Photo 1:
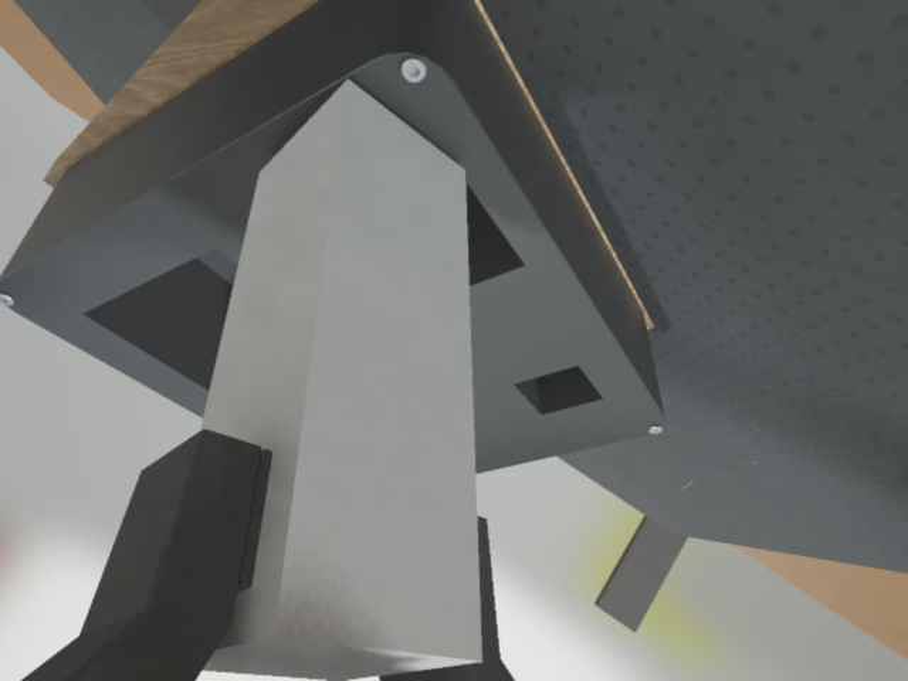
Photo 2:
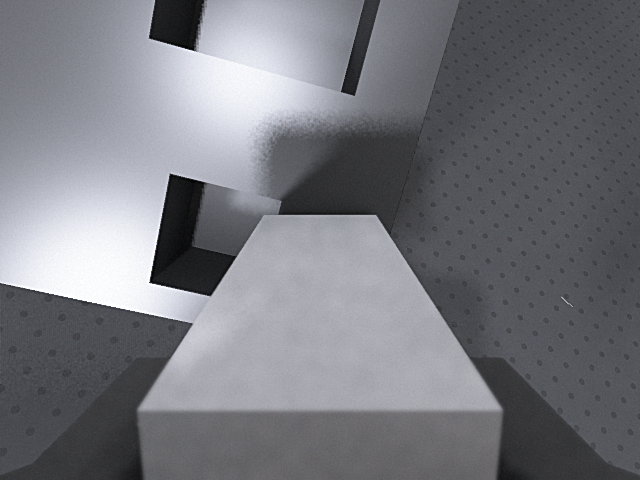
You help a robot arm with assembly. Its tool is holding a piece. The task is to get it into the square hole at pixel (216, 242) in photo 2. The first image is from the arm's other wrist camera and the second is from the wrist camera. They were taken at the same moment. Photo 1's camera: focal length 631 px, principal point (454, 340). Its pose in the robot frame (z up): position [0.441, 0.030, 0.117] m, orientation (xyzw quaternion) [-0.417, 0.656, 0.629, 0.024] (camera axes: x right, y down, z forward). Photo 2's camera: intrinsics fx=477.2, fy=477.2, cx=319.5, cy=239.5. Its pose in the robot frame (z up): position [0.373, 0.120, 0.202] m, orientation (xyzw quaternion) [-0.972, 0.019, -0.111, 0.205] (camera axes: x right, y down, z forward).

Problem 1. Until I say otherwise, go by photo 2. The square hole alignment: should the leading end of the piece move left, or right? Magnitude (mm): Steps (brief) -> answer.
Leading end at (319, 268), square hole at (216, 242)
Gap along the axis ≈ 3.5 mm
Pushed straight in, it lands at (319, 265)
Its miss has a component of 105.0 px right
Scale that way ≈ 3.23 px/mm
Offset = 105.0 / 3.23 = 32.5 mm
Answer: Left, 32.5 mm
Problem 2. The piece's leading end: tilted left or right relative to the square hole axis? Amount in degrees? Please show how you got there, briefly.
Leading end at (319, 268)
50 mm back along its center line: (319, 337)
If it were straight, that would be at (335, 340)
The difference has a component of 15.7 px left
At about 4.79 px/mm, that's 15.7 / 4.79 = 3.3 mm
Its tail end leans asin(3.3 / 50) = 4° that way, so its leading end points right
Answer: Right, 4°
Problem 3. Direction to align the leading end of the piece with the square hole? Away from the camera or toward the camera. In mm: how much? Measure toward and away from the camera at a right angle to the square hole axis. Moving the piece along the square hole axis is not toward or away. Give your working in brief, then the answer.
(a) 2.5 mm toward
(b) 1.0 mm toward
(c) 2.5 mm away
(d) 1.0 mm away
Photo 2: leading end at (319, 268), square hole at (216, 242)
Photo 1: leading end at (362, 171), square hole at (438, 248)
Let g be the gap along the axis, d the offset away from photo 2's camera, and s the offset to the right in photo 2
s ≈ 32.5 mm
In photo 2 it looks -8.9 mm out along the axis: 0.28 g + 0.89 d - 0.37 s = -8.9
In photo 1 it looks -16.6 mm out along the axis: 0.71 g - 0.44 d - 0.55 s = -16.6
Solving: g = 3.3 mm, d = 2.5 mm
Answer: a
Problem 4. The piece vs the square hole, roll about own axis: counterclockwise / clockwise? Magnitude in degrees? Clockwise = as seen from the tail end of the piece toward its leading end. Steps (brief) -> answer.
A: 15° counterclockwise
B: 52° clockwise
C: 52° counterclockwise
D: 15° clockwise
Across its leading end, its midline runs from (265, 268) to (374, 268)
Matched to the square hole, that would run from (266, 255) to (372, 281)
So it's rolled about 15° counterclockwise
Answer: A
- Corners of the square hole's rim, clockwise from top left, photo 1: (346, 229), (462, 176), (525, 265), (419, 305)
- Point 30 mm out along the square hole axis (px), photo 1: (433, 336)
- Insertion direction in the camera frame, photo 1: [0.02, -0.80, 0.60]
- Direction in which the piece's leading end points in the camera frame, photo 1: [-0.01, -0.83, 0.55]
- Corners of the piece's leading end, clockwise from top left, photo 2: (264, 214), (375, 214), (373, 319), (266, 319)
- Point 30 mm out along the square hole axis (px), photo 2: (198, 272)
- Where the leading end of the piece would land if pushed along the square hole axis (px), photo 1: (364, 161)
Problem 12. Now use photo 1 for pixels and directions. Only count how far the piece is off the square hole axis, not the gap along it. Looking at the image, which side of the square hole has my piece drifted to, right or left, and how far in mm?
Left, 20.7 mm
